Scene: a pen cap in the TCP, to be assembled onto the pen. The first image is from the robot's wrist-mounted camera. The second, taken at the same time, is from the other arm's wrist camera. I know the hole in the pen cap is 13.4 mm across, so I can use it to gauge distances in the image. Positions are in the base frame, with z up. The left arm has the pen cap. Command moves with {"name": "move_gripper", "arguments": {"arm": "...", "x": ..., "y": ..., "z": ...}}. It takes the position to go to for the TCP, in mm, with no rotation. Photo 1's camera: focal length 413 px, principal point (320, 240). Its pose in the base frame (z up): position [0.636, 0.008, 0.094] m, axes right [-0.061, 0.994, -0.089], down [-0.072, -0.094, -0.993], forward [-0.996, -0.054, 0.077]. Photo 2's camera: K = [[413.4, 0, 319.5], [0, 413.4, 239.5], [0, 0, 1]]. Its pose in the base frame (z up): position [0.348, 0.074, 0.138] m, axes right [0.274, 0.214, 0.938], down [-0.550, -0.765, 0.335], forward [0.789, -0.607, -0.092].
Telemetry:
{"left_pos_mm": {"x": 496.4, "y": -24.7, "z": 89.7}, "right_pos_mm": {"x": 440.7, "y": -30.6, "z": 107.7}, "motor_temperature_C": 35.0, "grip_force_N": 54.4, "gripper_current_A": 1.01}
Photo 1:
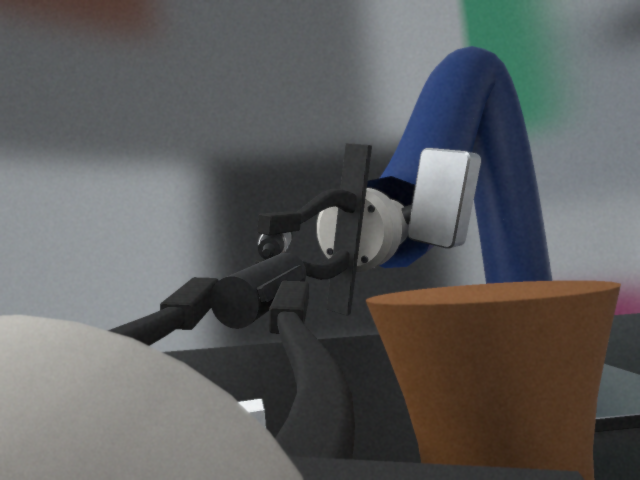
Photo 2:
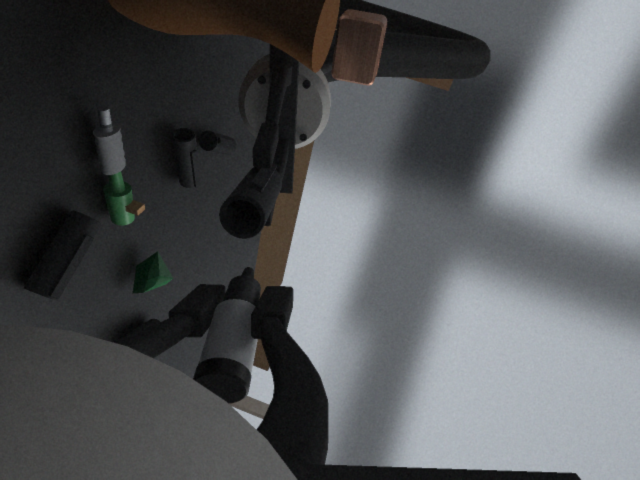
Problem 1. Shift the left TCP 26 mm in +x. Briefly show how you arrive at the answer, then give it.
Now at {"x": 496.4, "y": -24.7, "z": 89.7}
Move by {"x": 26.0, "y": 0.0, "z": 0.0}
x: 496.4 + 26.0 = 522.4
y: -24.7 + 0.0 = -24.7
z: 89.7 + 0.0 = 89.7
=> {"name": "move_gripper", "arguments": {"arm": "left", "x": 522.4, "y": -24.7, "z": 89.7}}
